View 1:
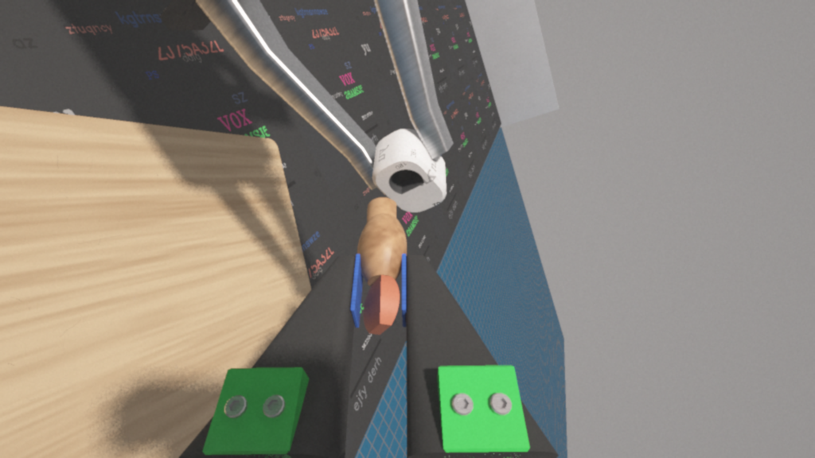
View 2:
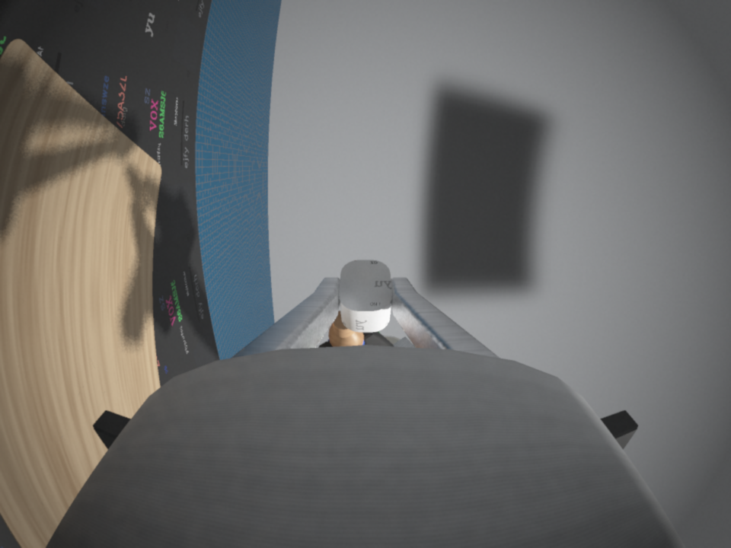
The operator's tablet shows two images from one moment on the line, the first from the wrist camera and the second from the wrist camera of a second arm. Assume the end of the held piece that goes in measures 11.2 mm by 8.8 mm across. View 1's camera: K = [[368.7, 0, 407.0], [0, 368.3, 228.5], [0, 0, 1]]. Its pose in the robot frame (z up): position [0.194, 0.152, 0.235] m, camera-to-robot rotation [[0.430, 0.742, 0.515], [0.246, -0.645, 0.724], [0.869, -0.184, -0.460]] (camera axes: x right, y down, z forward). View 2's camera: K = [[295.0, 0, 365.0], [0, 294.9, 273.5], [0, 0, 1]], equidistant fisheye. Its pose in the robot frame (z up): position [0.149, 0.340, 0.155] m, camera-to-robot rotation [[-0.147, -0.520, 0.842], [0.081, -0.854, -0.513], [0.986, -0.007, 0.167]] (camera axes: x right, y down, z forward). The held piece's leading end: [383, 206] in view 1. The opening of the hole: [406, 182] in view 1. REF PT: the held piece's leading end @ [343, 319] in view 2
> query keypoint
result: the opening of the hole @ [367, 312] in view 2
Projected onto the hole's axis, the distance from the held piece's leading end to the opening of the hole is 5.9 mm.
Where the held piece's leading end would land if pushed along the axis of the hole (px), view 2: [343, 311]
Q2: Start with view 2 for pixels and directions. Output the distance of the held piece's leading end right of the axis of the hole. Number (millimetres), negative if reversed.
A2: -11
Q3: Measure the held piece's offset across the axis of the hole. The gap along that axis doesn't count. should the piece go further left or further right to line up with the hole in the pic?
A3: further right
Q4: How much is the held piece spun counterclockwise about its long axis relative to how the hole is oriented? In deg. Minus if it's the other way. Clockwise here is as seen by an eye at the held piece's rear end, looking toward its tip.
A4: +29.5
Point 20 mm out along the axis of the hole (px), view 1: [404, 225]
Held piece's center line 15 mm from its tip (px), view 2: [345, 334]
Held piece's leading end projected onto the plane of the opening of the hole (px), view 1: [384, 195]
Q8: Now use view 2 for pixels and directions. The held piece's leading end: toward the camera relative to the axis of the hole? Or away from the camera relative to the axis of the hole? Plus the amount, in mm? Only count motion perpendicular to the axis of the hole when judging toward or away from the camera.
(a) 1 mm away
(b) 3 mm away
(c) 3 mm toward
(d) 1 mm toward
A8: a
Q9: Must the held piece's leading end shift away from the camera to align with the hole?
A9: No
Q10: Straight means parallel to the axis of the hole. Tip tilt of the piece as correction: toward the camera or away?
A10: As correction, the tip should be tilted 5.2° away from the camera.
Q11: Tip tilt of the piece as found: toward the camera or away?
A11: As found, the tip is tilted 5.2° toward the camera.
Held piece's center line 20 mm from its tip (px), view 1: [381, 253]
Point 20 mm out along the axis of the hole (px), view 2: [366, 336]
